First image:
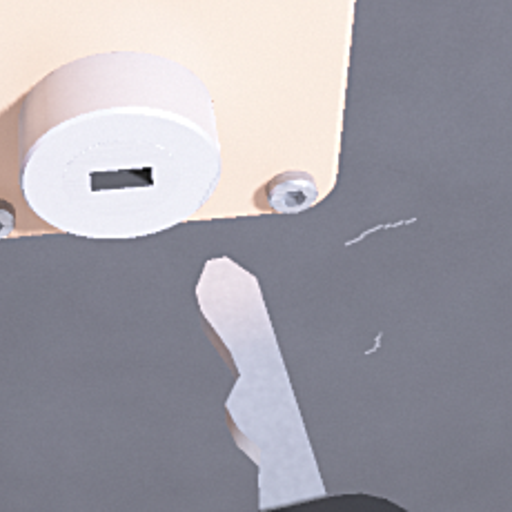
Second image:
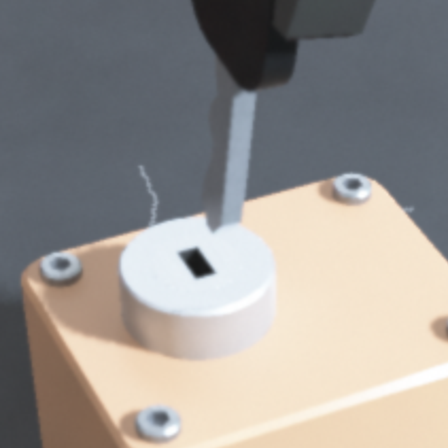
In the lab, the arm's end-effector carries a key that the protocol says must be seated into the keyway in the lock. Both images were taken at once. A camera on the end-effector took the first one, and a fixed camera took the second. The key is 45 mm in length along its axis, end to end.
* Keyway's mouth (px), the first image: [121, 178]
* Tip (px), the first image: [216, 267]
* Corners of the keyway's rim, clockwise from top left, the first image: [89, 171], [152, 166], [153, 185], [90, 191]
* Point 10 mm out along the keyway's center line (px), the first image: [128, 262]
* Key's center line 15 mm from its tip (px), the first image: [258, 407]
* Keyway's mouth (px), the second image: [196, 263]
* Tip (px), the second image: [219, 227]
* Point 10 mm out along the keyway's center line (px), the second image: [194, 199]
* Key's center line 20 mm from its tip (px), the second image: [232, 94]
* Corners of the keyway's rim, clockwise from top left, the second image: [176, 252], [197, 246], [217, 273], [195, 280]
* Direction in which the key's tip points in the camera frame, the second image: [-0.13, 0.59, 0.80]
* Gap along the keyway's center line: 11 mm
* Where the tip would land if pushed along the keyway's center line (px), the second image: [221, 300]
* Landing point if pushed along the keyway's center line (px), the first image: [202, 172]
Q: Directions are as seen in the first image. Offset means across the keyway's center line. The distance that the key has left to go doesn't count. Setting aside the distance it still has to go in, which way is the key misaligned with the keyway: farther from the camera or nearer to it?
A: Farther
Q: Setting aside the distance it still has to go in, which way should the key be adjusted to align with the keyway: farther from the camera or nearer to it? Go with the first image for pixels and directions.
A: Nearer
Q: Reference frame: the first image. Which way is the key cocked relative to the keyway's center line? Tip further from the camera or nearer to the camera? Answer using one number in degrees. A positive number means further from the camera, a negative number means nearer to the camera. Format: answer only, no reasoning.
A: 3
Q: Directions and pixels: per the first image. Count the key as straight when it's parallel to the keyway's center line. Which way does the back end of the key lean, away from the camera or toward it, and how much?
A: Toward the camera, 3 degrees.
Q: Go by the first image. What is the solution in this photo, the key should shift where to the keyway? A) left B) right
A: A
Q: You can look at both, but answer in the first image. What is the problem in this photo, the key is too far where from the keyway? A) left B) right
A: B
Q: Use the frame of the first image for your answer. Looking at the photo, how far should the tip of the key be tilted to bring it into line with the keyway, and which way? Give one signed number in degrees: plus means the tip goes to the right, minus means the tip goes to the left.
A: 7°
